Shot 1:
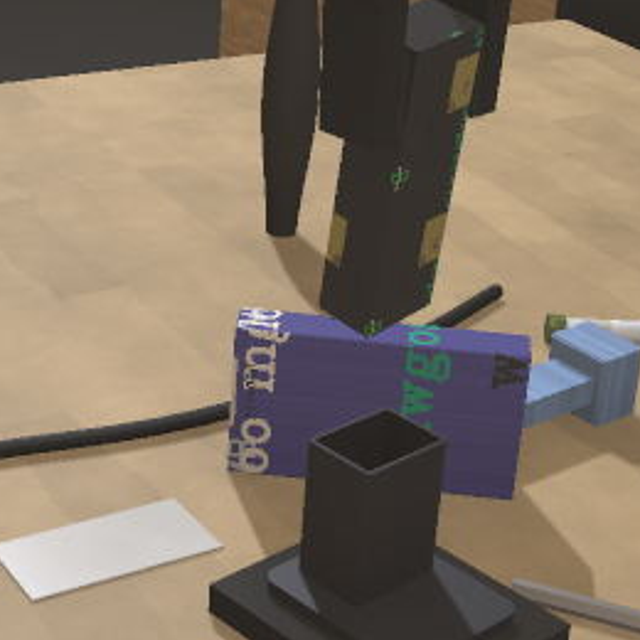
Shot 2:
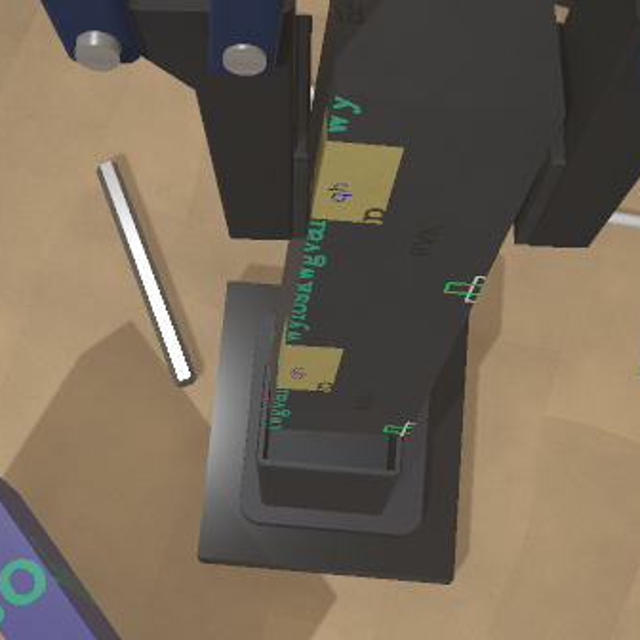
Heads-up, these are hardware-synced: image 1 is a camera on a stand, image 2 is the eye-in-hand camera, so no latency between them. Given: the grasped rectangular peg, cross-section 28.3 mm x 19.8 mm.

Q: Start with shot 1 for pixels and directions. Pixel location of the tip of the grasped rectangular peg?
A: [374, 305]

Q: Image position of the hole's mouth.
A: [378, 439]

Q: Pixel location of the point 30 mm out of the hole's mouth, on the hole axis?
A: [386, 351]

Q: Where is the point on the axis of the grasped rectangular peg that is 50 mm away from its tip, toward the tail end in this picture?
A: [399, 162]

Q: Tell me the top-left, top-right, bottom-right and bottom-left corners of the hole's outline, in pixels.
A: [313, 439], [387, 409], [442, 439], [369, 471]

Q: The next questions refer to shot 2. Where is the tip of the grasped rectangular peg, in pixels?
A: [339, 388]

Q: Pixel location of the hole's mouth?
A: [332, 418]

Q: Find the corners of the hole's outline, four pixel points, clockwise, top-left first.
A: [271, 366], [401, 377], [394, 470], [262, 459]

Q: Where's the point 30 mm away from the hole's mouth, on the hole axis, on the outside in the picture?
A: [338, 378]

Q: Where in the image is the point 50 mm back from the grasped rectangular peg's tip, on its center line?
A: [384, 246]

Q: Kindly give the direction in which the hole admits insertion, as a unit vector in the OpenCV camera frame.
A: [-0.02, 0.21, 0.98]

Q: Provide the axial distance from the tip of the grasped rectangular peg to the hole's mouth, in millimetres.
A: 42.7 mm

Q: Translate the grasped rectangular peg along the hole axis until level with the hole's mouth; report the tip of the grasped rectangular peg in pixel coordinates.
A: [330, 443]

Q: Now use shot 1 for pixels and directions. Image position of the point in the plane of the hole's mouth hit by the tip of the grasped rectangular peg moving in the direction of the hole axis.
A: [362, 431]

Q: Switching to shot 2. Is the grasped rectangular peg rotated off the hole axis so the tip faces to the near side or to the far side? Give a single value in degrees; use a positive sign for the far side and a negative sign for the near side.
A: -9.9

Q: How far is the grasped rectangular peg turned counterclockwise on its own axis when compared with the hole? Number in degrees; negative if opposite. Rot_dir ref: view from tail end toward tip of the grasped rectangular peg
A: 4.0

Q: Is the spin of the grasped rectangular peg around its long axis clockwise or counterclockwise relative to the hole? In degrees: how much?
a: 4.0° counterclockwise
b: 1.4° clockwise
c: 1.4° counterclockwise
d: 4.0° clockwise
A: a

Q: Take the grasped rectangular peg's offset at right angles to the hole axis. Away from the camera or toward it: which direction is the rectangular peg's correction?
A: Away from the camera.

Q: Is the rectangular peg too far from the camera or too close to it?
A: Too close to the camera, by 6.4 mm.

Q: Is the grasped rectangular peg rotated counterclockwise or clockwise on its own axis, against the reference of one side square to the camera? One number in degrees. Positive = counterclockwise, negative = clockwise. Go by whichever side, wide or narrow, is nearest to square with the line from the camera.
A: 15.8

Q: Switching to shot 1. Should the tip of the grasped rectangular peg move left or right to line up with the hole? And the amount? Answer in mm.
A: Right, 4.9 mm

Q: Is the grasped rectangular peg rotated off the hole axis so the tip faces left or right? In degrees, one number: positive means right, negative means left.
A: -3.9

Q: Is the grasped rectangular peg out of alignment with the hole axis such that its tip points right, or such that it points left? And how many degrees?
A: Left, 3.9°
